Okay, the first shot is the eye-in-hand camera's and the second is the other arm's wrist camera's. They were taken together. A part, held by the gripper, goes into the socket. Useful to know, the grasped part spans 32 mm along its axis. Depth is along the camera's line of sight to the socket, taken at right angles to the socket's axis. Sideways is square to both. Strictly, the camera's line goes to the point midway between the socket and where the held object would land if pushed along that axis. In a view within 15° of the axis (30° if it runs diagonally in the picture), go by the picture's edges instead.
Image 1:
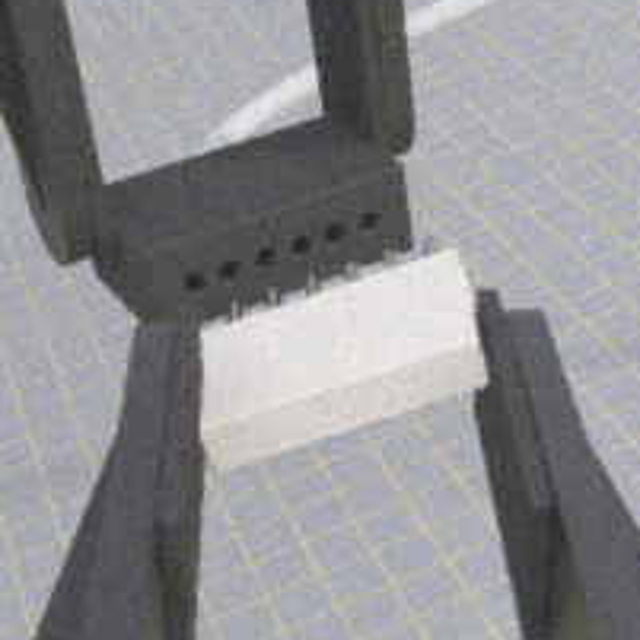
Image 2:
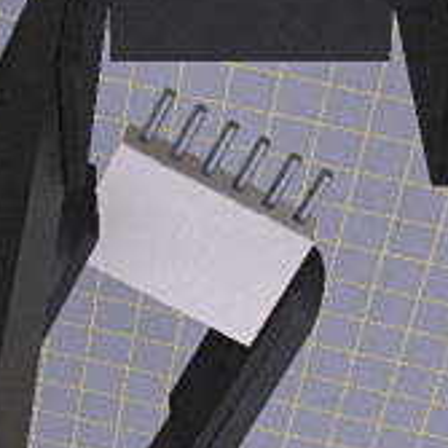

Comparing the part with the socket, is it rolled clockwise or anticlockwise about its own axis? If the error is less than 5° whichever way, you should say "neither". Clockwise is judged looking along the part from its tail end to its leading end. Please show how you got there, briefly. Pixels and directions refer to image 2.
Across its leading end, its midline runs from [166, 90] to [332, 175]
Matched to the socket, that would run from [163, 100] to [332, 164]
So it's rolled about 12° anticlockwise
Answer: Anticlockwise
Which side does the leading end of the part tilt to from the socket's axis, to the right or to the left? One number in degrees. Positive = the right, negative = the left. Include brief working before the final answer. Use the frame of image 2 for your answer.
Leading end at [249, 132]
30 mm back along its center line: [164, 279]
If it were straight, that would be at [247, 290]
The difference has a component of 82.0 px to the left
At about 6.54 px/mm, that's 82.0 / 6.54 = 12.5 mm
Its tail end leans asin(12.5 / 30) = 25° that way, so its leading end points to the right
Answer: 25
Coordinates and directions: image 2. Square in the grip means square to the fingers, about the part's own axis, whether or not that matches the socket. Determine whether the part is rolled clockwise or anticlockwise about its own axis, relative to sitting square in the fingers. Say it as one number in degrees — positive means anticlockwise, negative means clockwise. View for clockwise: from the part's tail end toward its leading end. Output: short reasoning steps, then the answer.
Across its leading end, its midline runs from [166, 90] to [332, 175]
Square in the fingers, that would run from [163, 106] to [331, 157]
So it's rolled about 18° anticlockwise
Answer: 18
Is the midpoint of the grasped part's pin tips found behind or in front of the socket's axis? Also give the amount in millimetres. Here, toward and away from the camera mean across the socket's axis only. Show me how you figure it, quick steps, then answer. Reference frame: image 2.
Image 2: leading end at [249, 132], socket at [249, 38]
Image 1: leading end at [332, 276], socket at [283, 252]
Let g be the gap along the axis, d the offset away from image 2's camera, and s the offset to the right in image 2
s ≈ 0.1 mm
In image 2 it looks 13.5 mm out along the axis: 0.84 g - 0.55 d = 13.5
In image 1 it looks 6.4 mm out along the axis: 0.55 g + 0.68 d + 0.48 s = 6.4
Solving: g = 14.5 mm, d = -2.4 mm
Answer: In front, 2.4 mm
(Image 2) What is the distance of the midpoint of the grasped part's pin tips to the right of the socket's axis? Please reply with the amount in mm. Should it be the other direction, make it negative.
0.1
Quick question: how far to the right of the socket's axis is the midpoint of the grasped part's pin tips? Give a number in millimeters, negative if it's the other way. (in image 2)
0.1
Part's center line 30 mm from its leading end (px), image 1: [342, 399]
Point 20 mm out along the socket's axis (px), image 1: [354, 310]
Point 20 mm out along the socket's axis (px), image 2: [247, 152]
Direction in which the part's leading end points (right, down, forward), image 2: [0.42, -0.80, -0.42]
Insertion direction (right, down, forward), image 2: [0.00, -0.87, -0.48]
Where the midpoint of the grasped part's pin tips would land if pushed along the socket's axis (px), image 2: [250, 48]
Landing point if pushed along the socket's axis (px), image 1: [281, 235]
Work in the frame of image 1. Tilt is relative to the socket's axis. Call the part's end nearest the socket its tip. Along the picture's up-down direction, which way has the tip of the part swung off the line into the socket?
Upward
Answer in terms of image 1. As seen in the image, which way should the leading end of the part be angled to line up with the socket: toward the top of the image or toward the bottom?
bottom
